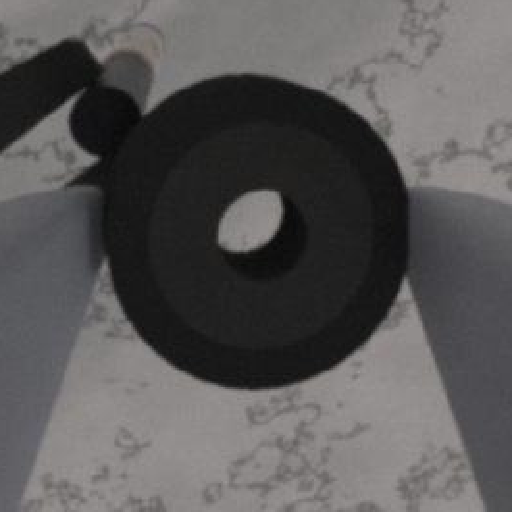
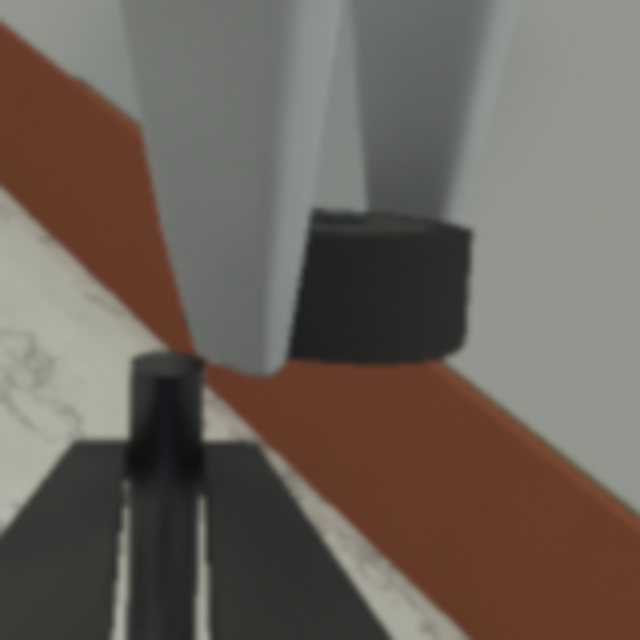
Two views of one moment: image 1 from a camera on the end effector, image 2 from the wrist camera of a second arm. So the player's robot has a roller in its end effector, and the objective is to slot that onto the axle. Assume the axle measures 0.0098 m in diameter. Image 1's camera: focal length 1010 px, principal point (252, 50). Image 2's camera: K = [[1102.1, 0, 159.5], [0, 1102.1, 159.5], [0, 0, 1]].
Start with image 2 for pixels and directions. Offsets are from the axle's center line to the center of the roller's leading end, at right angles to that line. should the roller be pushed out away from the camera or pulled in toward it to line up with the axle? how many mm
pulled in toward the camera, 8.5 mm

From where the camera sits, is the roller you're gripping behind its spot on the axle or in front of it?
Behind

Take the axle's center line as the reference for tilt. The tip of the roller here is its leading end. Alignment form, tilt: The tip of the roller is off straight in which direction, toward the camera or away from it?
The tip is off straight by 6° toward the camera.

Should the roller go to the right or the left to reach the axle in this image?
The left
